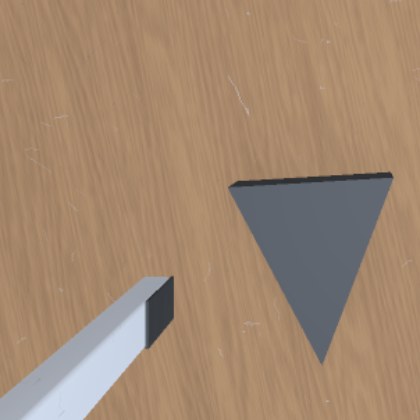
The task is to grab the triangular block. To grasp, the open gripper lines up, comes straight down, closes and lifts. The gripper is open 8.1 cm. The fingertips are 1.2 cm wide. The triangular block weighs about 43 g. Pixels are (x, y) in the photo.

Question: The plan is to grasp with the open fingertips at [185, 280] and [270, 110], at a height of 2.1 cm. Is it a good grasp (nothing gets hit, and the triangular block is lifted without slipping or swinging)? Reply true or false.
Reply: false
